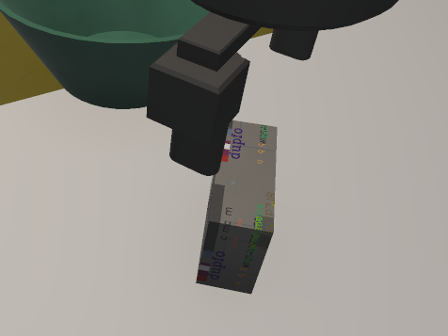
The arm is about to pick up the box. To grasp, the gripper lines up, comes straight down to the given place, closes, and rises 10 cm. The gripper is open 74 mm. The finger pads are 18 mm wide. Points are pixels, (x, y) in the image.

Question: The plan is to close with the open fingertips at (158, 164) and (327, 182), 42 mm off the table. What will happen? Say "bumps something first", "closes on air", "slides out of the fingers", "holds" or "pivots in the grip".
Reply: holds
